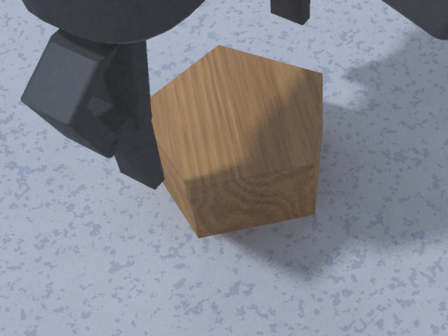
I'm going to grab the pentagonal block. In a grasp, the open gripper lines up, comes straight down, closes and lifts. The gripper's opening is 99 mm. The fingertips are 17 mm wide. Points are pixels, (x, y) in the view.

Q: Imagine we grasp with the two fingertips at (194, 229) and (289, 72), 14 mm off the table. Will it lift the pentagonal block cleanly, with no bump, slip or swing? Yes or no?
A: Yes
